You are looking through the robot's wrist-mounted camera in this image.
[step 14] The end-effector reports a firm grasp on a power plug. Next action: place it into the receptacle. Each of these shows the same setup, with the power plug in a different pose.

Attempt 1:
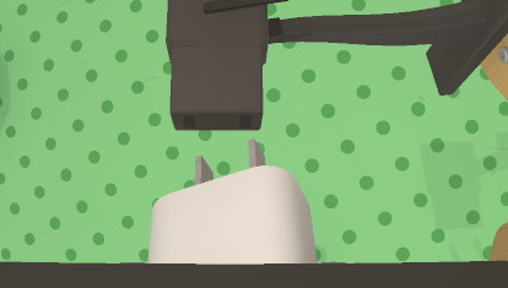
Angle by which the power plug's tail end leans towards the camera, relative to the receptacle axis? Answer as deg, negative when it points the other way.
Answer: 28
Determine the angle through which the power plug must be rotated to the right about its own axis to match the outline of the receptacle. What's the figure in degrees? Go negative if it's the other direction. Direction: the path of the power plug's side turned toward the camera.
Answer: 23
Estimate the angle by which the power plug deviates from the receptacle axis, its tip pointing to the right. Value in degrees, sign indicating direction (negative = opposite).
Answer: -1

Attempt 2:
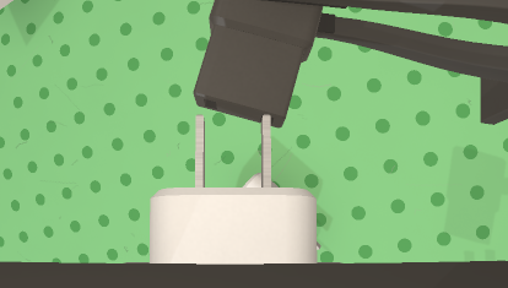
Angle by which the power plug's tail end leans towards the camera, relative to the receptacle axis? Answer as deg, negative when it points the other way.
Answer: 5
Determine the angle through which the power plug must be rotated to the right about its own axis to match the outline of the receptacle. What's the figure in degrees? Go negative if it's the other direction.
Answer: 0
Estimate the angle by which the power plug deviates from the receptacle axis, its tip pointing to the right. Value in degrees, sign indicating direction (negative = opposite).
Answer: -16

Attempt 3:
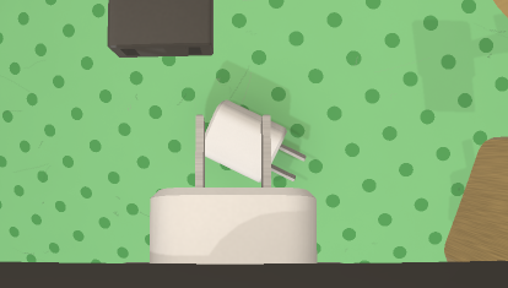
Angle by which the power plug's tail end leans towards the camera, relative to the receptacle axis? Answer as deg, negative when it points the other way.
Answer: 11
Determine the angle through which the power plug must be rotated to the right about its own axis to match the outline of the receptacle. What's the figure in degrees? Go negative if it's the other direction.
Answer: 0
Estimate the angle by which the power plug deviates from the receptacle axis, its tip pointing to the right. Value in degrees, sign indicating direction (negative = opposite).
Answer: 1

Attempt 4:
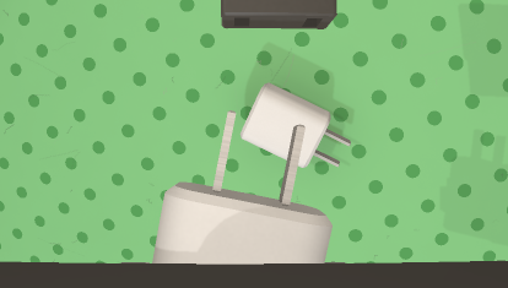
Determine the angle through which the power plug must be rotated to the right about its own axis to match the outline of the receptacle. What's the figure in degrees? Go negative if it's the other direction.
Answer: 0
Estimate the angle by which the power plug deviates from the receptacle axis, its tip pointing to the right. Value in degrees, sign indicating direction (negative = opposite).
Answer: 12

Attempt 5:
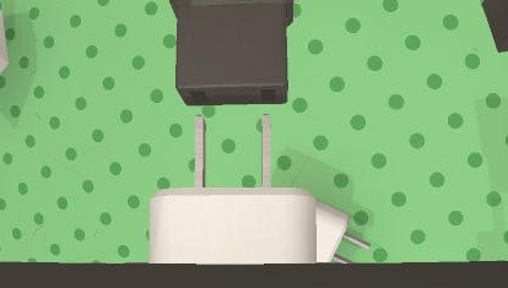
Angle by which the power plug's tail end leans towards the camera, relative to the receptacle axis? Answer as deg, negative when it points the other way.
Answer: 0
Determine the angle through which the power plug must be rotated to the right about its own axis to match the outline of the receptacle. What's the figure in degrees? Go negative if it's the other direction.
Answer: -3
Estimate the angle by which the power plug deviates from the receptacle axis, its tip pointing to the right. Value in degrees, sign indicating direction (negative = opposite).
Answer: 0

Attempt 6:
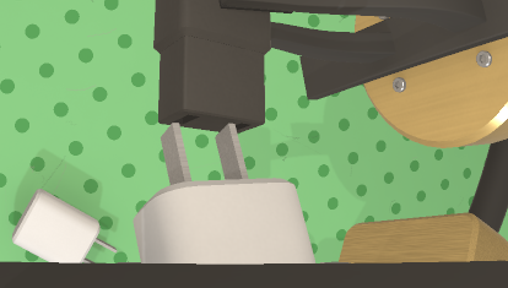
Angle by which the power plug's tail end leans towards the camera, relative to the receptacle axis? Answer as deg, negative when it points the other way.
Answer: 11
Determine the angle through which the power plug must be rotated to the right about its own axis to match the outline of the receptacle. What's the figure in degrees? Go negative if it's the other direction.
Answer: 3
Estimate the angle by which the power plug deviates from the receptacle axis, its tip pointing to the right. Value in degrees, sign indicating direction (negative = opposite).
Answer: -12

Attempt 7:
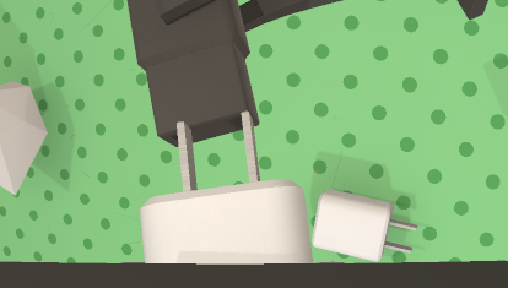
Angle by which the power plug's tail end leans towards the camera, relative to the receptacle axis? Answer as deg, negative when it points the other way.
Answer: -1
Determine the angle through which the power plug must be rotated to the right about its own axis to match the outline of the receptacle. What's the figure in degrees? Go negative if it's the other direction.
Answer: -5
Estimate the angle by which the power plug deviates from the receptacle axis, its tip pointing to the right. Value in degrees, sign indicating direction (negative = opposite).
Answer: 5

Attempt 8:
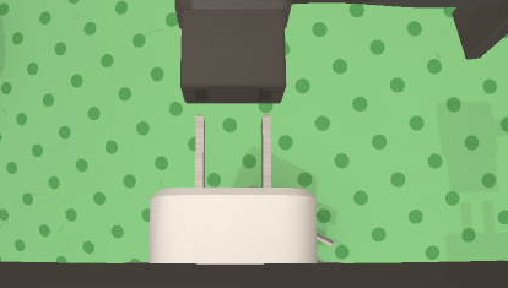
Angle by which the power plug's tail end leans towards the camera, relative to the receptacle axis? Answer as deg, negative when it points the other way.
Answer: 0
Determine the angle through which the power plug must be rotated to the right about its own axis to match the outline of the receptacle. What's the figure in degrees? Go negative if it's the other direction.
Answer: 0
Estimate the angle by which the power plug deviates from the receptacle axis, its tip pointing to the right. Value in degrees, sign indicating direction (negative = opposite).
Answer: 0
